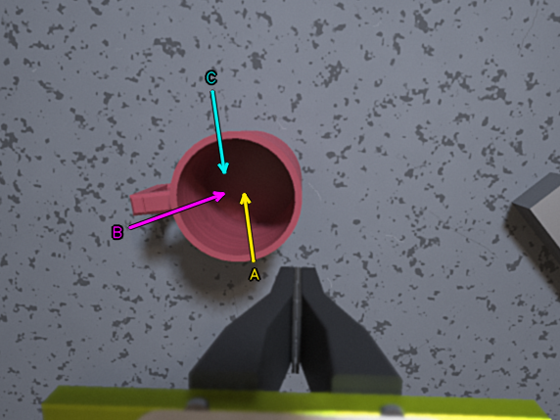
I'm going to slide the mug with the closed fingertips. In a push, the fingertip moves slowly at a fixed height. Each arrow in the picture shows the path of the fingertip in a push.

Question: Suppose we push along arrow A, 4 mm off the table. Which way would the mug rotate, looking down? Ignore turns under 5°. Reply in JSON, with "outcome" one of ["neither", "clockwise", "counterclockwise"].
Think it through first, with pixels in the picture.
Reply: The push goes from (253, 261) to (244, 194).
In the picture, it goes mostly up.
The center of mass is at (237, 187). Projected to the push's height, it's at (244, 181).
The push's line passes through the center of mass.
Pushing up, through the center of mass, slides it with almost no turn.
Answer: {"outcome": "neither"}
